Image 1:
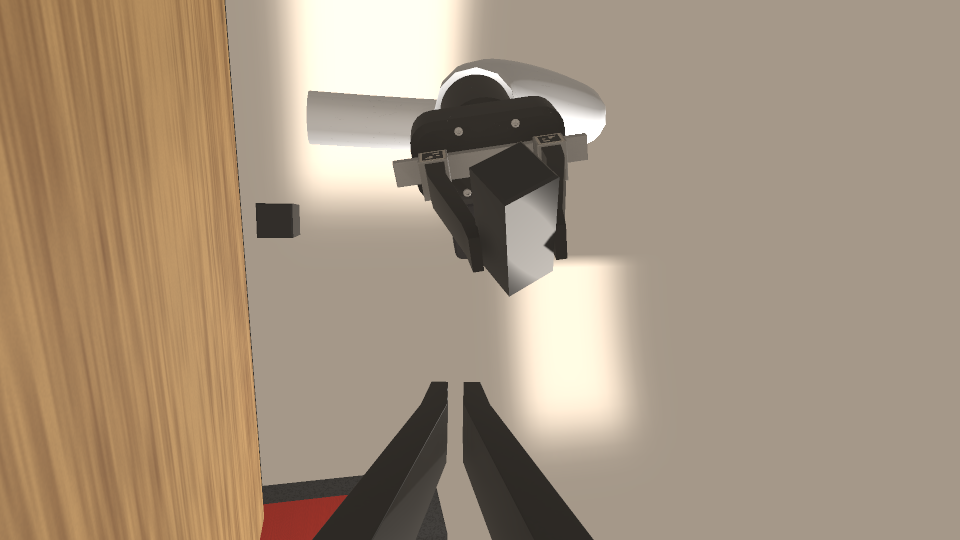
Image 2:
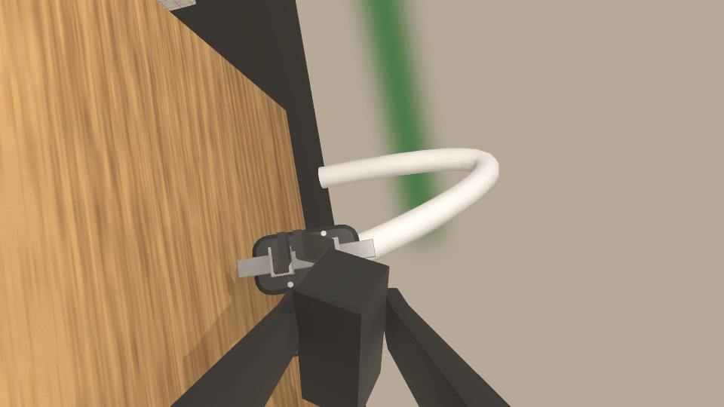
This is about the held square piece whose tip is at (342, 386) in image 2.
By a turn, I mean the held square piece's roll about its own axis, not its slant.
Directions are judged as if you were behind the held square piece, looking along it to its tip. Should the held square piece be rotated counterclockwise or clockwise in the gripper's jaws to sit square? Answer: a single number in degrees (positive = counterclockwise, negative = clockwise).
25
